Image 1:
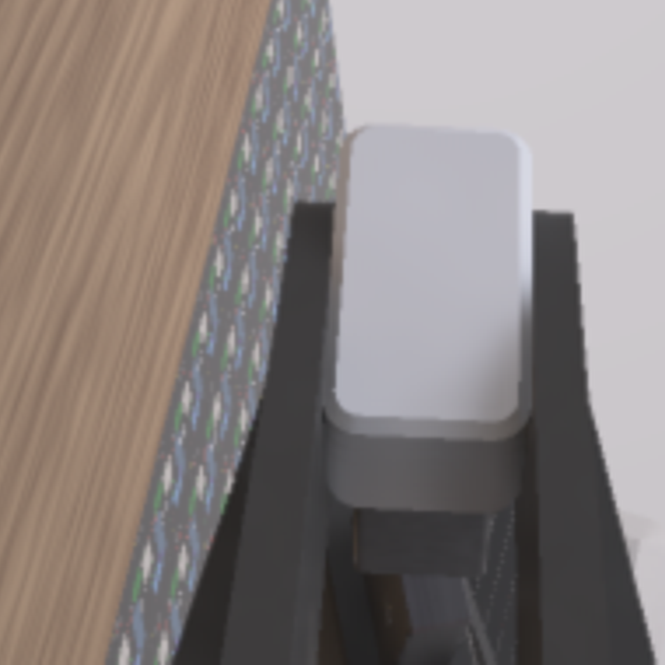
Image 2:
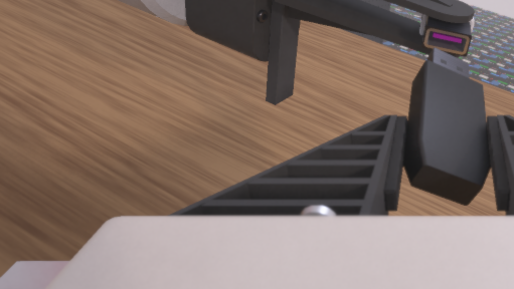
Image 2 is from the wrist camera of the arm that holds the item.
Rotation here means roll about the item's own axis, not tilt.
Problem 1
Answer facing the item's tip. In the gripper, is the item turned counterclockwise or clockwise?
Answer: counterclockwise

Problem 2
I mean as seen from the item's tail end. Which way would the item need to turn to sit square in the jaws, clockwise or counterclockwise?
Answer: counterclockwise

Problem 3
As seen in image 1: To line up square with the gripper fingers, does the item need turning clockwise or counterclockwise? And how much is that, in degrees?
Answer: clockwise, 28 degrees

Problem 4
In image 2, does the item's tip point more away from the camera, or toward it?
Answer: away

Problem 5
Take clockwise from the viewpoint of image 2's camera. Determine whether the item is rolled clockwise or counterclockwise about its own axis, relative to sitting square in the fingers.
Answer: clockwise
